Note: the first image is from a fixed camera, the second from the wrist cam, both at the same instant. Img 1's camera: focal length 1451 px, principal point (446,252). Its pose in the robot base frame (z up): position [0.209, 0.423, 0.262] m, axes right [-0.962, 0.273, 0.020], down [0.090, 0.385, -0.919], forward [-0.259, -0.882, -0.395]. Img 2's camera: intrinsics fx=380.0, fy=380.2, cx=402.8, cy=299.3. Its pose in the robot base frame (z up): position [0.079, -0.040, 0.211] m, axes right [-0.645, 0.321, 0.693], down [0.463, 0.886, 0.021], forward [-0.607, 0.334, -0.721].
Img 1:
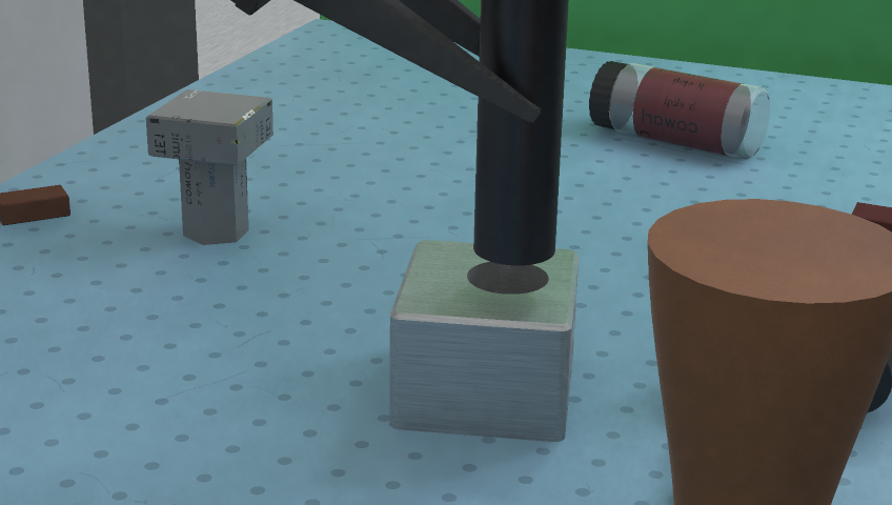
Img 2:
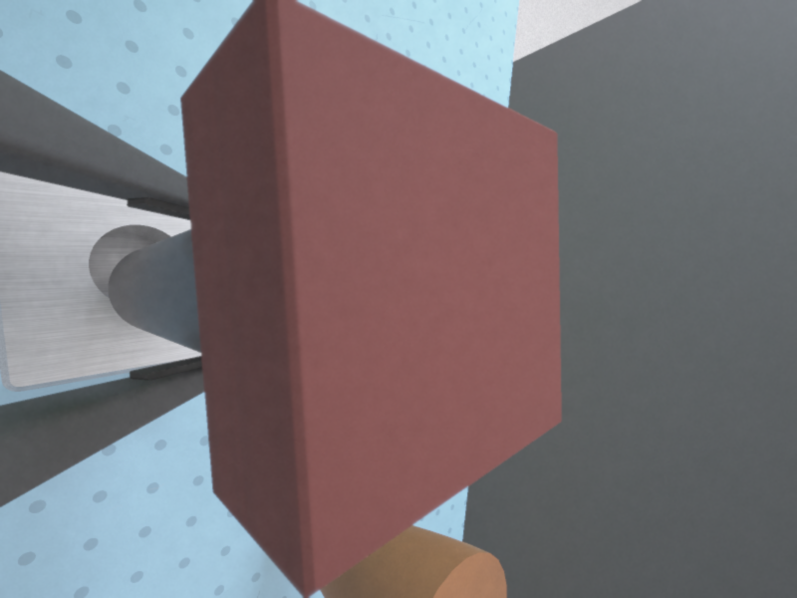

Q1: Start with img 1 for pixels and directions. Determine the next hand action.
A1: Move the held item 0.2 cm left and 0.9 cm away from the camera. Then push it straight in.
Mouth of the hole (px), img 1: (507,276)
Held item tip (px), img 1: (514,249)
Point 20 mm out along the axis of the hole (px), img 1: (509,226)
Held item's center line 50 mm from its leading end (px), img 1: (519,114)
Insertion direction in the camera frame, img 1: [-0.02, 0.92, 0.39]
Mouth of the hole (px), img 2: (142,266)
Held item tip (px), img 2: (161,289)
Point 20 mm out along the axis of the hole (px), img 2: (154,263)
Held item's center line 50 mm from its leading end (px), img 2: (209,289)
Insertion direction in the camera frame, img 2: [-0.69, -0.02, 0.72]
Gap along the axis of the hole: 1.5 cm
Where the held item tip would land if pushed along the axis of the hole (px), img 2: (152,289)
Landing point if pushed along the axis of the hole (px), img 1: (512,286)
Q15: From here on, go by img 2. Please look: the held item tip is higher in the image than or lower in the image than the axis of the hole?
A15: Lower
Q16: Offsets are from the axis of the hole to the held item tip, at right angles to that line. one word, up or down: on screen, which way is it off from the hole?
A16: down
